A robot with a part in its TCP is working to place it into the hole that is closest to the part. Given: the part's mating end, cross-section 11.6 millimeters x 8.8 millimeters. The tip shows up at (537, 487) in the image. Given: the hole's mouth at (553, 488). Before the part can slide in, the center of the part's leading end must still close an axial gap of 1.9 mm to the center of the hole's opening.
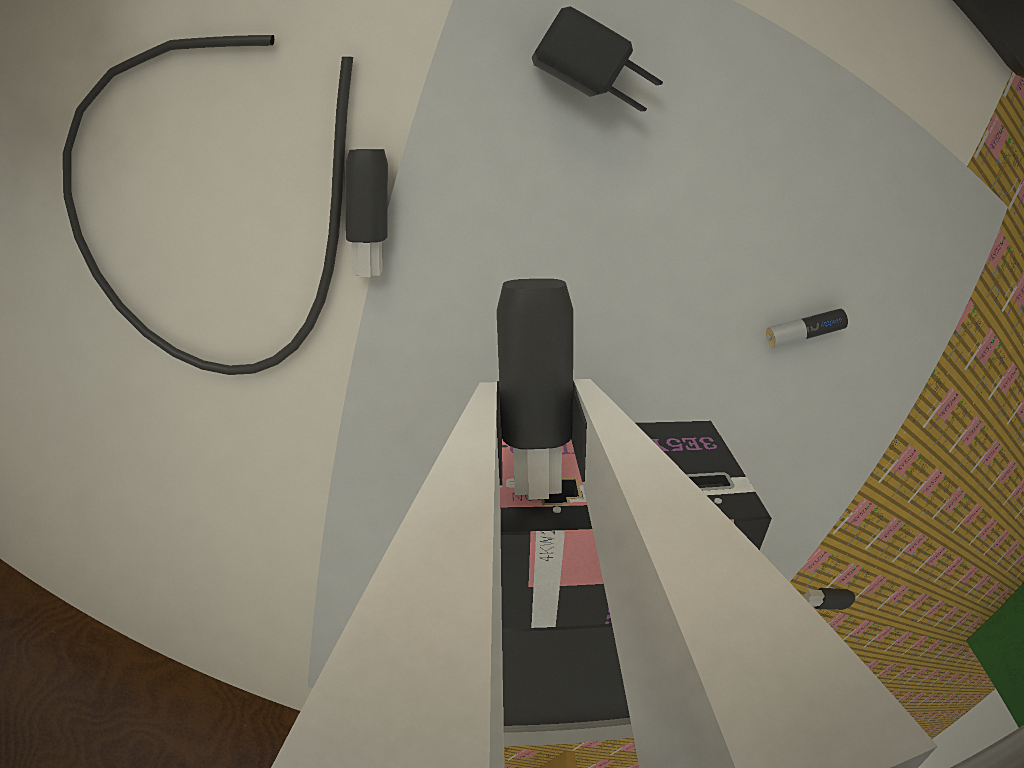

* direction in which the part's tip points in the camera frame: [0.03, 0.92, 0.38]
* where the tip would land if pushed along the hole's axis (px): (537, 493)
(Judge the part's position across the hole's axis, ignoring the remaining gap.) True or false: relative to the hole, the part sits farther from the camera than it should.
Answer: False
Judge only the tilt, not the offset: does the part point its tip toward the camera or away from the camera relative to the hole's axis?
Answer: toward
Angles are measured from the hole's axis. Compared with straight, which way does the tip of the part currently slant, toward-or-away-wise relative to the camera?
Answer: Toward the camera
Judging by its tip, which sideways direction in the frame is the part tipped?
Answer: Right
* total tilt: 6 degrees
